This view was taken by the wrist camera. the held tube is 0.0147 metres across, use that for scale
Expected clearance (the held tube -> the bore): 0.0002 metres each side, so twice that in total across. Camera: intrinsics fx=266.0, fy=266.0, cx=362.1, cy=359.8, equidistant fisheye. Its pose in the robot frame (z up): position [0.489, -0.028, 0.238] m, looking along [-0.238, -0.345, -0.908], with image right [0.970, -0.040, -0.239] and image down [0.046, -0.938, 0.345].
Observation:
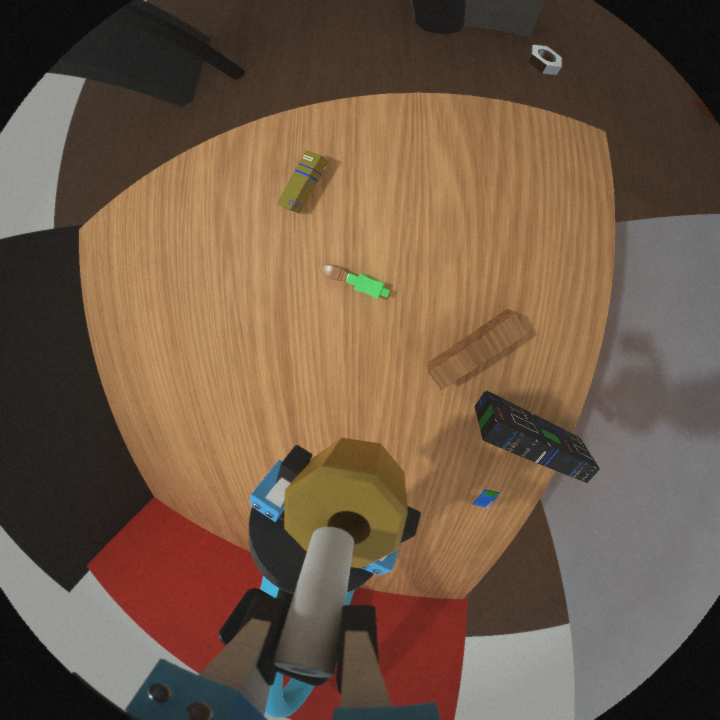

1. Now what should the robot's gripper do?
Tilt the held tube's back end 5° left and 11° toward the camera, pivoting on its tip. Shift the held tube 3.9 mm right and 6.1 mm toward the camera. Then push it straight in.
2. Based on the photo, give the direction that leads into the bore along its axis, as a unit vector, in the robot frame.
[-0.13, -0.36, -0.93]
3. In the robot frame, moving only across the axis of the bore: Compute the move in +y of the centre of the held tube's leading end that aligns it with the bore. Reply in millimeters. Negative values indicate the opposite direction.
4.5
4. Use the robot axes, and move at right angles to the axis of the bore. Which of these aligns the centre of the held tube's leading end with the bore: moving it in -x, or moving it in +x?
+x
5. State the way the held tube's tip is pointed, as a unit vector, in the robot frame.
[-0.17, -0.15, -0.97]
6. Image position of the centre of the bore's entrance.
x=348, y=528
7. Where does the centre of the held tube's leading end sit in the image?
x=332, y=540
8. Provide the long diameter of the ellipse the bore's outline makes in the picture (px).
44 px
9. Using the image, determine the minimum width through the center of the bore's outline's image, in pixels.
33 px
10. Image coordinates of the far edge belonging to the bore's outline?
x=343, y=543
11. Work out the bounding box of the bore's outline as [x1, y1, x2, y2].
[327, 510, 370, 544]
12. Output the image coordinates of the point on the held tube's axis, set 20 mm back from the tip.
x=322, y=586
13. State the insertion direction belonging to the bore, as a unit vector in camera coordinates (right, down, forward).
[0.11, 0.01, 0.99]
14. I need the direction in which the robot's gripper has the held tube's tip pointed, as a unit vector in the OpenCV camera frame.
[0.07, -0.20, 0.98]
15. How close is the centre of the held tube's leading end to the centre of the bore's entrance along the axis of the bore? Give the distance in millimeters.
1.7 mm
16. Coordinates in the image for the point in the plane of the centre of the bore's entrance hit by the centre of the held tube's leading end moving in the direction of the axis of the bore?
x=333, y=537
